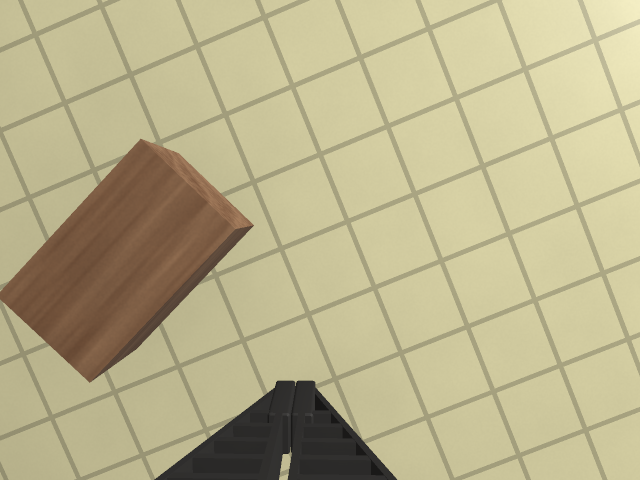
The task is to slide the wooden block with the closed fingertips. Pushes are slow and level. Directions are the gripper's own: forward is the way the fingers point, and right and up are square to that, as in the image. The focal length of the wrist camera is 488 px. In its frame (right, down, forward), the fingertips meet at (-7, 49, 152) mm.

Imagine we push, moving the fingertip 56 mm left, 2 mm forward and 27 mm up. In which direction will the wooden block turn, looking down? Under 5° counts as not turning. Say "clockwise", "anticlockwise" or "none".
clockwise

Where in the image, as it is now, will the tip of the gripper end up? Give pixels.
(116, 311)

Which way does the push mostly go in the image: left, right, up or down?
left

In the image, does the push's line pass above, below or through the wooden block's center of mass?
Below it
